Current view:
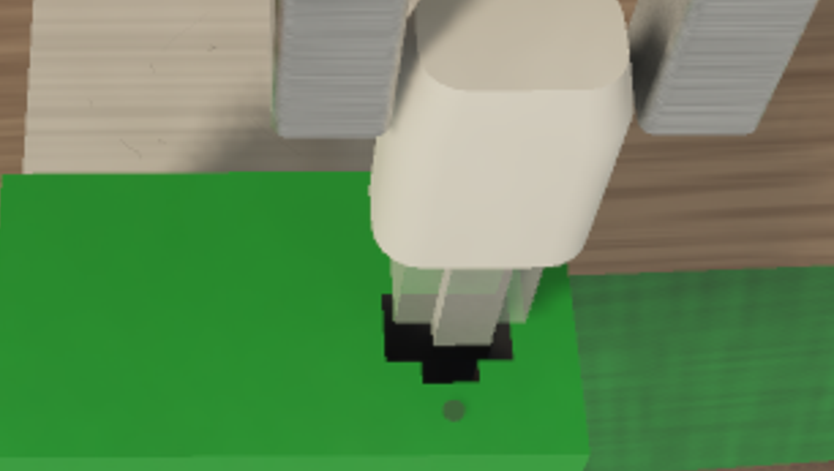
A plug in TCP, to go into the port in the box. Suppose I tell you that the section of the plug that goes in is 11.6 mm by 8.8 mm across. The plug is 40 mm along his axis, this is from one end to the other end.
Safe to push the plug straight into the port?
Yes. It's lined up and straight, so slide it straight in.
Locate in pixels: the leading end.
(456,290)
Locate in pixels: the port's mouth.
(446,327)
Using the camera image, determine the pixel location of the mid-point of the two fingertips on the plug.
(506,94)
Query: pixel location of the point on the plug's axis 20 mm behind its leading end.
(484,179)
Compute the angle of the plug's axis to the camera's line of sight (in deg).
27
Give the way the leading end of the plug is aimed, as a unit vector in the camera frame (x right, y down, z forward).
[0.01, 0.51, 0.86]
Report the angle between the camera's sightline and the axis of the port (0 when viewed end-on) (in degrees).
26
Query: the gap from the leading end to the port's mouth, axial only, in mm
7.9
